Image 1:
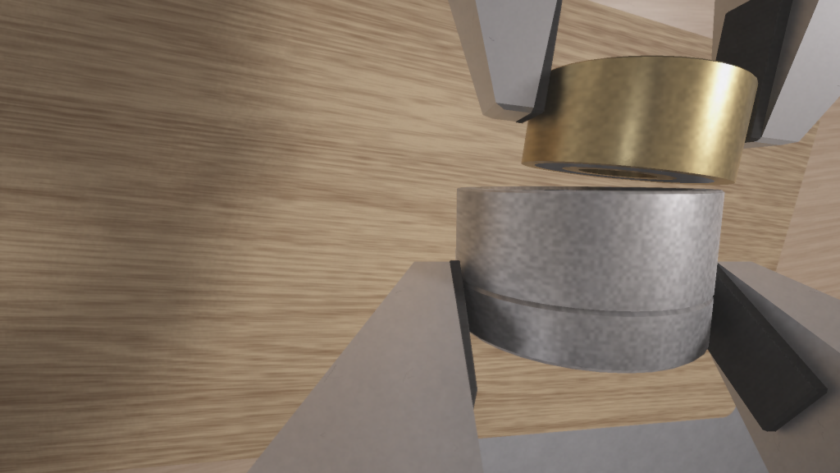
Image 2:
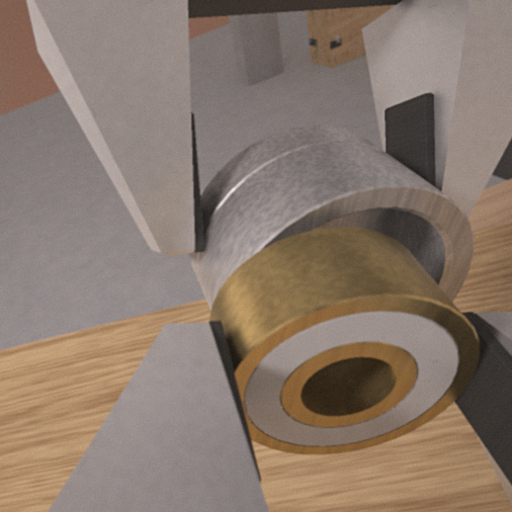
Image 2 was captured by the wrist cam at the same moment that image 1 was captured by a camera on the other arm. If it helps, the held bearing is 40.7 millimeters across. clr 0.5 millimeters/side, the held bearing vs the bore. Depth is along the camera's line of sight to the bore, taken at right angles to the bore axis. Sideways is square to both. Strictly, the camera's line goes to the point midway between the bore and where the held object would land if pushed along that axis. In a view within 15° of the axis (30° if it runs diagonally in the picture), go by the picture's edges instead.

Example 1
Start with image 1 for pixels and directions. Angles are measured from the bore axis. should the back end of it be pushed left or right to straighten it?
left

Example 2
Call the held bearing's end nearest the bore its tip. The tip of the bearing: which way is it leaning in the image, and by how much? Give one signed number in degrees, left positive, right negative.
6.4°

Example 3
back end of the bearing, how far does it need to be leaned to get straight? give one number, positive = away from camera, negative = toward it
-3.1°

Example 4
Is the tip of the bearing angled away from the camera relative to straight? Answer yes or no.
no

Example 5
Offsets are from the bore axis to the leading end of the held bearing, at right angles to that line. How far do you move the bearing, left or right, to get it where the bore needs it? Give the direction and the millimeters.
8.1 mm left

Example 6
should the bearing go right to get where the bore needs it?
no
